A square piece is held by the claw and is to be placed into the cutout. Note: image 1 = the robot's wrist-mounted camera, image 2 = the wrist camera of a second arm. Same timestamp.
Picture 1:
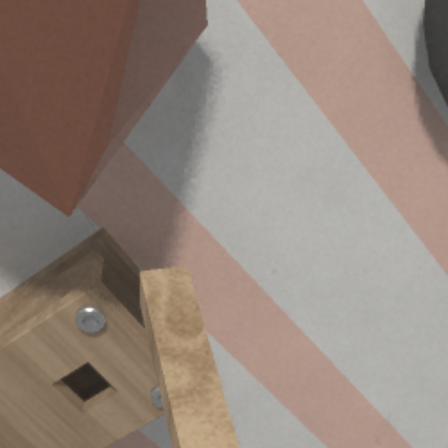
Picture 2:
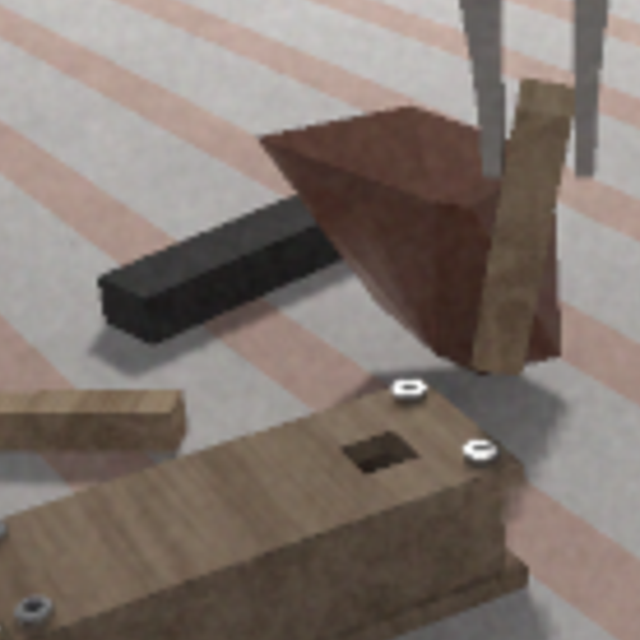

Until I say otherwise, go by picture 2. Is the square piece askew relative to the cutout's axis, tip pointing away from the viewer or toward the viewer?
away
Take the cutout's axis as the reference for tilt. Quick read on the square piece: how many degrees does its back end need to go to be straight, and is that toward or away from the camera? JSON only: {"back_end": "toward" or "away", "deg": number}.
{"back_end": "away", "deg": 16}
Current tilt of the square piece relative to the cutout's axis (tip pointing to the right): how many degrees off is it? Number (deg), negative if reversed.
-9
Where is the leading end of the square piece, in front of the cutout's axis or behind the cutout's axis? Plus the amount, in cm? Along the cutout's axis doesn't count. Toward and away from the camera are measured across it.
behind, 2.69 cm
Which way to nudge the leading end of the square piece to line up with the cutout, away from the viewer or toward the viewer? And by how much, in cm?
toward, 2.69 cm
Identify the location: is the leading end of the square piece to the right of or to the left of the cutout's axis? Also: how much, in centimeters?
right, 2.30 cm
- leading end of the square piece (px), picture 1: (163, 285)
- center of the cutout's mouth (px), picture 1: (85, 388)
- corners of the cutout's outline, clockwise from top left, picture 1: (51, 384), (88, 361), (119, 392), (82, 413)
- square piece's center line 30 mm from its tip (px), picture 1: (192, 401)
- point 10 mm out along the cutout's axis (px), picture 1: (81, 416)
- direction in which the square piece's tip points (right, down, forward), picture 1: [-0.19, -0.78, 0.60]
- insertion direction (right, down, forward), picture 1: [0.00, -0.62, 0.79]
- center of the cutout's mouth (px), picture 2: (379, 452)
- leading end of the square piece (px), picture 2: (498, 355)
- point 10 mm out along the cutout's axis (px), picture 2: (374, 403)
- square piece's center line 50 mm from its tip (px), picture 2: (538, 143)
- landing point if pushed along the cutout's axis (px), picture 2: (499, 372)
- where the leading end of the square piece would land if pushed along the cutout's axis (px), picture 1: (163, 276)
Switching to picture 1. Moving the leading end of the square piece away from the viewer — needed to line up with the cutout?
yes
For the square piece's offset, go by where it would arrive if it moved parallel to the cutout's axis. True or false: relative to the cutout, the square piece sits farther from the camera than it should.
False
